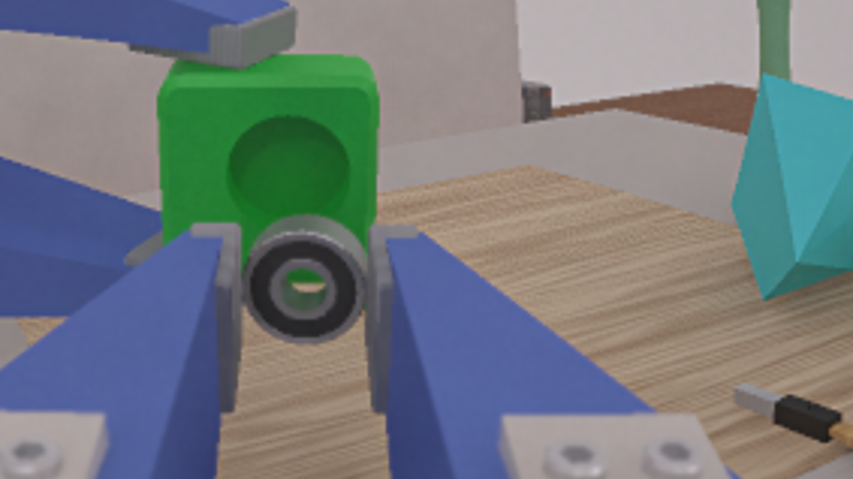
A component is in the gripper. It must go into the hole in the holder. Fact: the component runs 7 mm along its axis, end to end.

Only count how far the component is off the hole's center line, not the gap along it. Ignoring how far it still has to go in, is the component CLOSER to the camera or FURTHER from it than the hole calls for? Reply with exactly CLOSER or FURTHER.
FURTHER
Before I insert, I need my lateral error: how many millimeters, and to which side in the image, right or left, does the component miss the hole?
4 mm, right
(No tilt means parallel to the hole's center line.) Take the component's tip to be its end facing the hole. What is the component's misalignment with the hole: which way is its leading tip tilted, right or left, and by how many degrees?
Right, 7 degrees
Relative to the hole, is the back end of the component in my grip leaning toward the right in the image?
No
